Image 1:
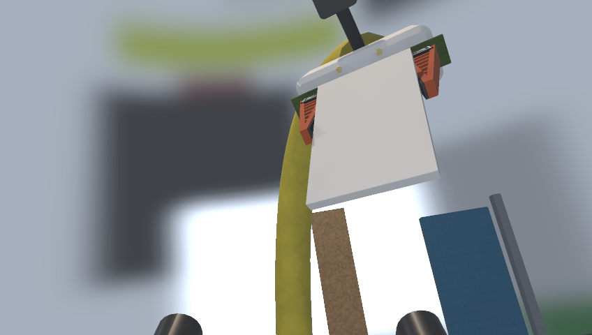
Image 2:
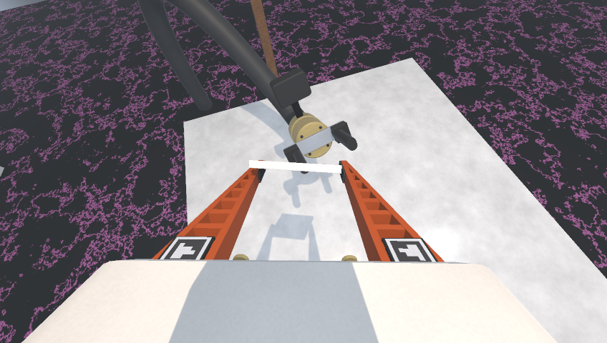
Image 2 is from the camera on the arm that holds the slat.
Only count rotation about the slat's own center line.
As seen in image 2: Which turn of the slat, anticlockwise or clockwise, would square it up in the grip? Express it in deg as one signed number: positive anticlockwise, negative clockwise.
3
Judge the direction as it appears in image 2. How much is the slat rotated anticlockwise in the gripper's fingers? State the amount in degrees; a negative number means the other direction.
-3
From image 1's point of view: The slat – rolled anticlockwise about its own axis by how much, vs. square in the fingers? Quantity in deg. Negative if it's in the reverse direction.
3
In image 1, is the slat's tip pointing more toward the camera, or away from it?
Toward
